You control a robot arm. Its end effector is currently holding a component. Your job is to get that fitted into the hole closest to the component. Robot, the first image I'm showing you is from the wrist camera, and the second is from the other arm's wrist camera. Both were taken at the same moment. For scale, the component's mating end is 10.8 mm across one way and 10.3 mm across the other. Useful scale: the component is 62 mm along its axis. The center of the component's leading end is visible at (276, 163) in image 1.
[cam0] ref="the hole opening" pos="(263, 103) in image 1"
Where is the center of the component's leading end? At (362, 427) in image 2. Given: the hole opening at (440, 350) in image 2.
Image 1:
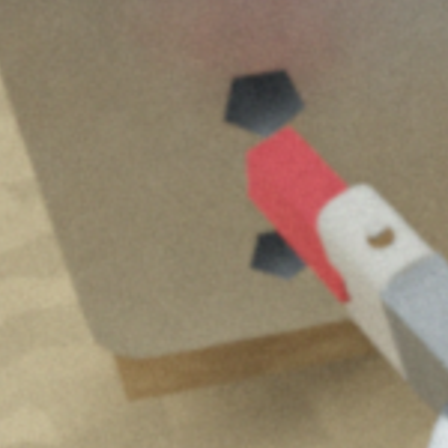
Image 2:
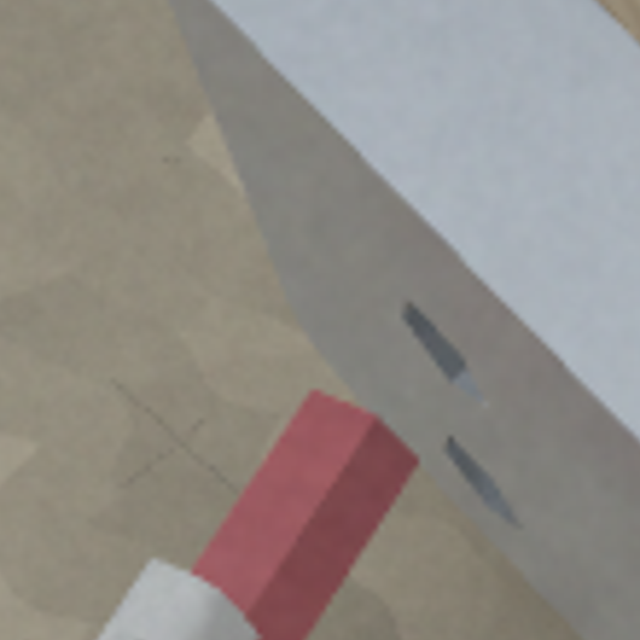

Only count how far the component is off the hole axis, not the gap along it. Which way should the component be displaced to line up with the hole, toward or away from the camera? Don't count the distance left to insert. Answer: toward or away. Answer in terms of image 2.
toward

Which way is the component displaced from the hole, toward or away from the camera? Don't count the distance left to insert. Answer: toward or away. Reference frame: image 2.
away

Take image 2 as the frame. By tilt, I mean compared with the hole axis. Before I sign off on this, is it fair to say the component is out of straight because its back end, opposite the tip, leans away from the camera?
No

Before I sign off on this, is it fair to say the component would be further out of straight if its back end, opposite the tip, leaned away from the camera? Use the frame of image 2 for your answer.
No

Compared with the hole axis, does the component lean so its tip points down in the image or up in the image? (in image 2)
up

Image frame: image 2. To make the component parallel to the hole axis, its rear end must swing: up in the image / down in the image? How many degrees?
18° up

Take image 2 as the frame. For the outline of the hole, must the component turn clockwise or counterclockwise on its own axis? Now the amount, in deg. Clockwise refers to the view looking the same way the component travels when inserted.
11° clockwise

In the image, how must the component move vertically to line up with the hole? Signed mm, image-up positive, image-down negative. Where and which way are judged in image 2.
+1.1 mm

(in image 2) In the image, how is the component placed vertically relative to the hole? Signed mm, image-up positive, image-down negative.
-1.1 mm
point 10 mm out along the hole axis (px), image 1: (276, 152)
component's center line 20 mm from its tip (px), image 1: (358, 253)
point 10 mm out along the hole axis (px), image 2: (347, 423)
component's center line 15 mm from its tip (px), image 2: (266, 574)
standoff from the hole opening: 8.8 mm
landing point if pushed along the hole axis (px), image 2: (444, 364)
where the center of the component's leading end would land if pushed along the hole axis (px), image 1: (264, 120)

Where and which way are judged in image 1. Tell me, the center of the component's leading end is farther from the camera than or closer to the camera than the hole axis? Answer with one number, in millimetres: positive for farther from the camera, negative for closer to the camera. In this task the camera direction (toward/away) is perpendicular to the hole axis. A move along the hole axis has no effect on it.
+2.7
